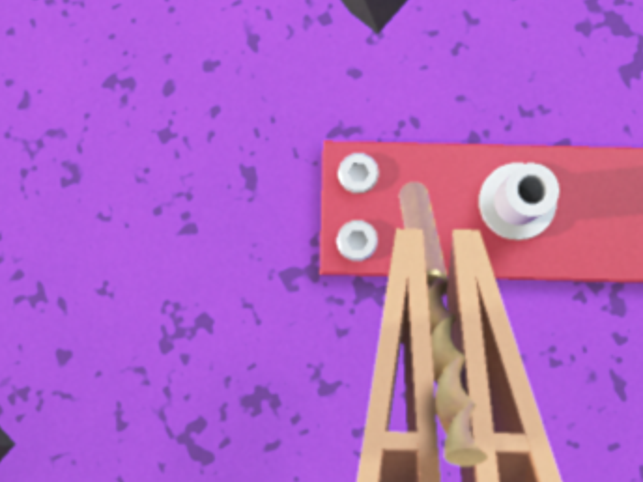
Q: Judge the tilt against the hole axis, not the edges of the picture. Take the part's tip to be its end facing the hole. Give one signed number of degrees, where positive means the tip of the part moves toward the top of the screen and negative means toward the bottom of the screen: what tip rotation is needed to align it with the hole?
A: -25
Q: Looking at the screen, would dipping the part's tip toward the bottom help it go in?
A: Yes
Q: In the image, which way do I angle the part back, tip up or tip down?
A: Tip down
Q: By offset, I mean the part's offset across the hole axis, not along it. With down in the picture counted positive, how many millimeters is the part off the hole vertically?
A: 2.4 mm
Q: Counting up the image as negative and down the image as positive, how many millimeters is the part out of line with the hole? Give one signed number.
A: +2.4 mm
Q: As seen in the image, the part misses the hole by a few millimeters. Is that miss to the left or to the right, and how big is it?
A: To the left, 17.1 mm
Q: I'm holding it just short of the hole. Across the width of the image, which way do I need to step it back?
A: To the right.
